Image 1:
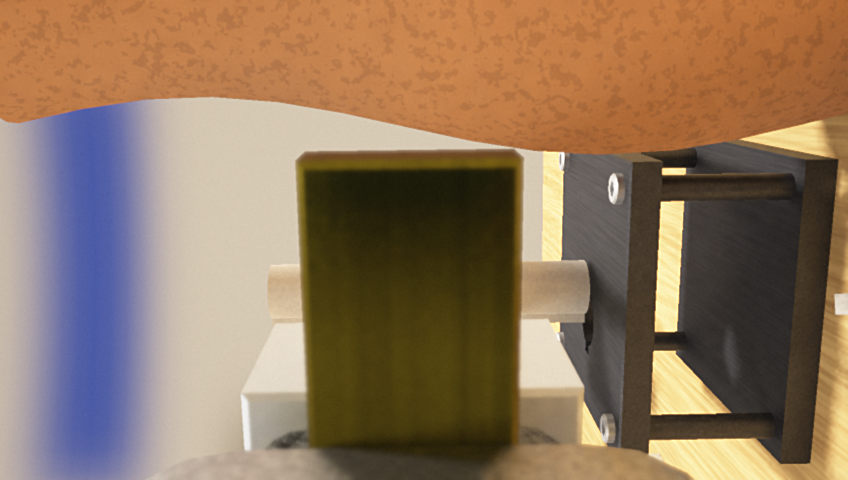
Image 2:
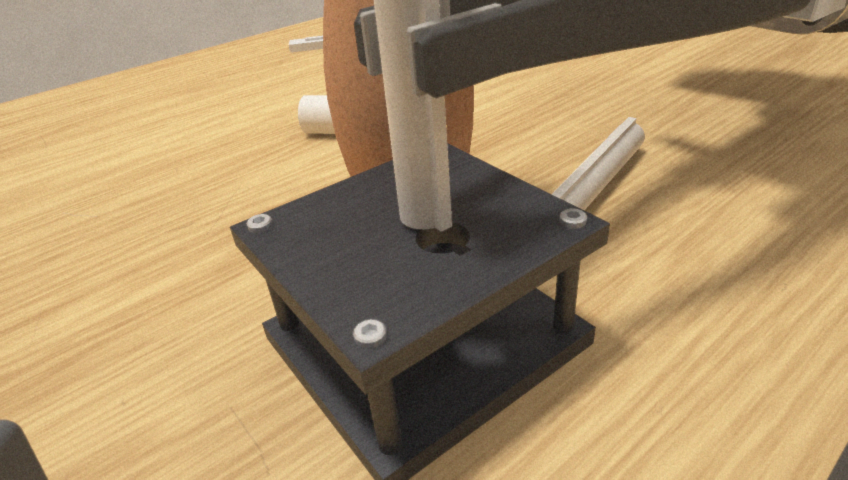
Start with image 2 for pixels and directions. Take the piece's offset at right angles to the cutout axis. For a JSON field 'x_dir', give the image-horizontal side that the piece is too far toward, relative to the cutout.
left
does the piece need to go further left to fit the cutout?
no
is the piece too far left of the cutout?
yes
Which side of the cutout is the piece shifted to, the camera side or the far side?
The far side, 7 mm.
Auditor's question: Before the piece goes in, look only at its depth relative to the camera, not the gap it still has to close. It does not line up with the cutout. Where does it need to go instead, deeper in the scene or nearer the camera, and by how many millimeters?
Nearer the camera, 7 mm
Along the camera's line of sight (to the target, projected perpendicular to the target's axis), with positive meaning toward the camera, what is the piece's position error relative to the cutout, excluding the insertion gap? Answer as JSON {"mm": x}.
{"mm": -7}
